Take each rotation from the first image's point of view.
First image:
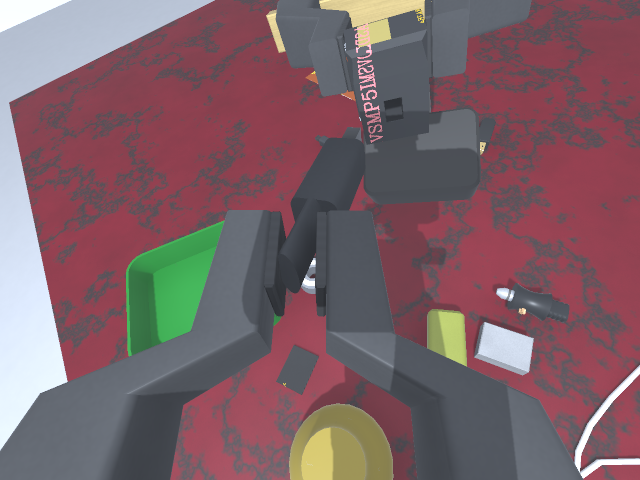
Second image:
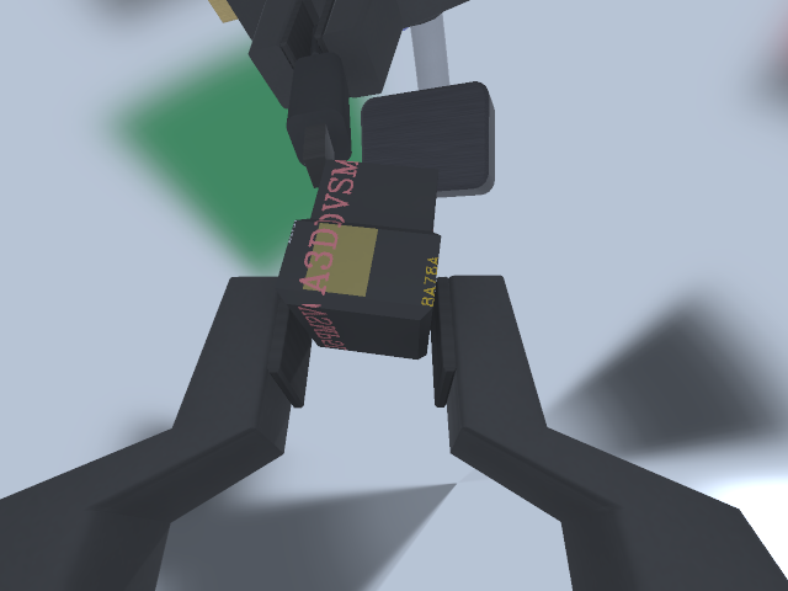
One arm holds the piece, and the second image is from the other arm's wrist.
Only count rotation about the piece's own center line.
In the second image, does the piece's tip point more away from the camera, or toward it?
toward
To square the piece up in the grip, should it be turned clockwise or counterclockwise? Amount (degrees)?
clockwise, 7.4 degrees
